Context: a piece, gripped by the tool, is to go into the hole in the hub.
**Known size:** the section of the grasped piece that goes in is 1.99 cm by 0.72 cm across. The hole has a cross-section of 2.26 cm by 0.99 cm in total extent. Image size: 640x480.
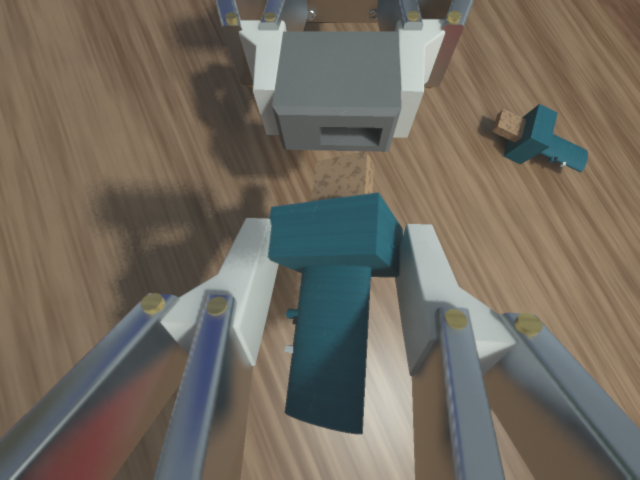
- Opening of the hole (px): (350, 136)
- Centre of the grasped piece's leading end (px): (344, 161)
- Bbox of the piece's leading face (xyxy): [317, 150, 372, 170]
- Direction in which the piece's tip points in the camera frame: [0.10, -0.95, 0.30]
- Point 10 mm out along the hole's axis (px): (349, 159)
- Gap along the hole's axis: 10.5 mm
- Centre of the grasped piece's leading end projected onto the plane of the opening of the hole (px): (345, 137)
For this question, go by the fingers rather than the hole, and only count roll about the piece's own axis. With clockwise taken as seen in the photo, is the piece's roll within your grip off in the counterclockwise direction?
Yes
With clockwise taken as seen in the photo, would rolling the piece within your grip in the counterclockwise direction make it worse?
Yes
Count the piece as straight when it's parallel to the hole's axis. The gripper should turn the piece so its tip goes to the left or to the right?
So the tip goes to the left.
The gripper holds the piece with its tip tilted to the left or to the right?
The tip is tilted to the right.
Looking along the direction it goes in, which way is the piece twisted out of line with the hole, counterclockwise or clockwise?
It's twisted 25° counterclockwise out of line.
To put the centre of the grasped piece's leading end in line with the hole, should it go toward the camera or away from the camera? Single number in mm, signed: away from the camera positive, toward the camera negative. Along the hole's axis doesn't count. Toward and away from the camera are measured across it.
-0.6
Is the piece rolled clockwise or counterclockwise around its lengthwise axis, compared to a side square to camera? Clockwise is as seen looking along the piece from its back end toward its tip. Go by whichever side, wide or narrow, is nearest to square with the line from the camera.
Counterclockwise
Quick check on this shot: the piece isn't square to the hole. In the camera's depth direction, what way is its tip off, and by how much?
Toward the camera, 3°
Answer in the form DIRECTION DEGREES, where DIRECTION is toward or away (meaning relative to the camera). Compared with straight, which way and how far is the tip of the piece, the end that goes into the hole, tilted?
toward 3
